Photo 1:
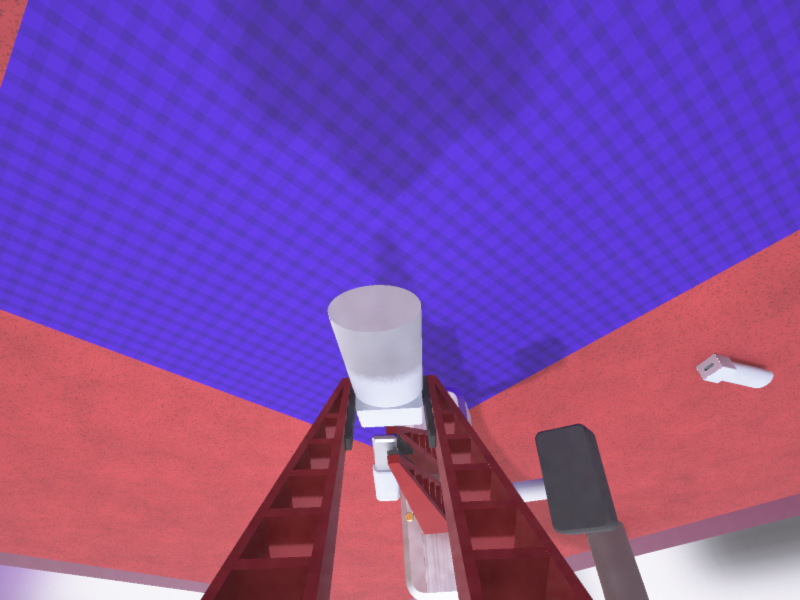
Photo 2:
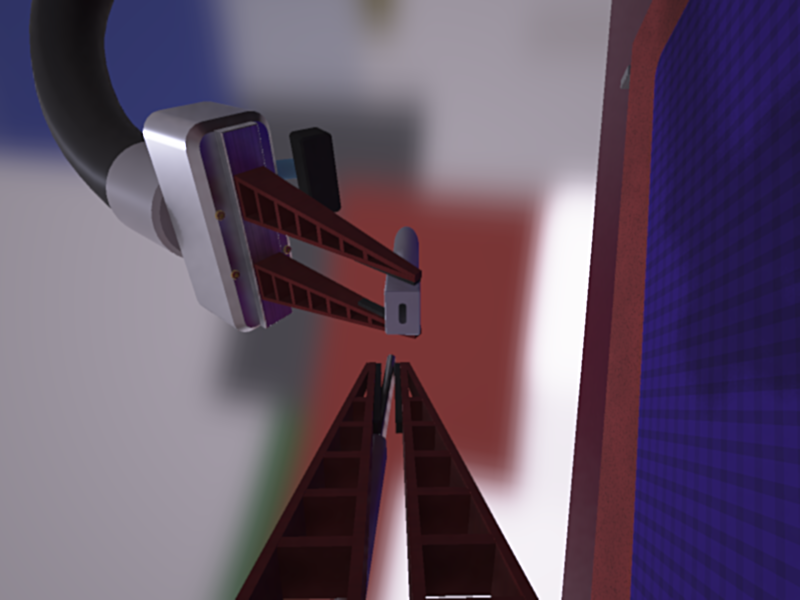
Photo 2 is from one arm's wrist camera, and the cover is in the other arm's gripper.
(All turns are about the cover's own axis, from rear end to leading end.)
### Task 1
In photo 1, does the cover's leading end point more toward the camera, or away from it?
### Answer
Away
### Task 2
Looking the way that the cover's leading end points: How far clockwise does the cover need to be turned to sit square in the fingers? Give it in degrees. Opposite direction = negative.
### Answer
0.1
